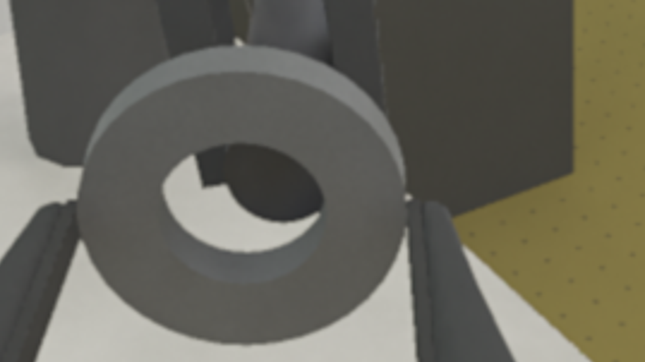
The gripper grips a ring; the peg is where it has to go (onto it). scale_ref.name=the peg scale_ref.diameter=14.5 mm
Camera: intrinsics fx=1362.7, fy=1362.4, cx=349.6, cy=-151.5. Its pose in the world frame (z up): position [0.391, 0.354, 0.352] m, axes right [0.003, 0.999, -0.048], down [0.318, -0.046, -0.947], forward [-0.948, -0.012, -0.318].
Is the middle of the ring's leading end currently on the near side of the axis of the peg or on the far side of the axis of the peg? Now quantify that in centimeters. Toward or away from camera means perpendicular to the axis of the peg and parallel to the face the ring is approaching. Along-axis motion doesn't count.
0.10 cm to the far side
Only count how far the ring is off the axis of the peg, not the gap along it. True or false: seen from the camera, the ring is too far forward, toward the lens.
False
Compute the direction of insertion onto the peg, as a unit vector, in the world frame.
[-1.00, 0.00, -0.07]
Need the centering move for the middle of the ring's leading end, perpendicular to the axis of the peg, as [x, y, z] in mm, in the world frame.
[0.0, 4.4, 0.3]
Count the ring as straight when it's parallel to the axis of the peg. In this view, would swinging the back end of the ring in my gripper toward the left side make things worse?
No
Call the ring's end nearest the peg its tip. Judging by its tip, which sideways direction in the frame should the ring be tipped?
Right
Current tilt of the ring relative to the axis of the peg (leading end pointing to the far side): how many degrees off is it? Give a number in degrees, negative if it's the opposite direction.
-7
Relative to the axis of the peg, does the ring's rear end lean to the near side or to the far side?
far side
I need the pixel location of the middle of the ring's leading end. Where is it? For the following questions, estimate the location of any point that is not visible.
[245, 184]
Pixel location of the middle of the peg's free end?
[282, 170]
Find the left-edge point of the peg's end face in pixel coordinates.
[223, 163]
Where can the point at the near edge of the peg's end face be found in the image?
[289, 116]
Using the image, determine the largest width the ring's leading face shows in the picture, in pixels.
319
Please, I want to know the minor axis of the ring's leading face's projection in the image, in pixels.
266
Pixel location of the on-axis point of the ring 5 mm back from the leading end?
[242, 209]
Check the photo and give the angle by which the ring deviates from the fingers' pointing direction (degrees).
7
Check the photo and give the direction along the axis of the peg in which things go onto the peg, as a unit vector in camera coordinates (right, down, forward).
[0.00, -0.25, 0.97]
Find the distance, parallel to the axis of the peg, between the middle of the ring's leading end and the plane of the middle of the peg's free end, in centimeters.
0.25 cm
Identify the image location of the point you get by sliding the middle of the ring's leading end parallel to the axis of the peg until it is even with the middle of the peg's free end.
[246, 174]
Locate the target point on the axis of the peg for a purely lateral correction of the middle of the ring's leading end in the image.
[281, 180]
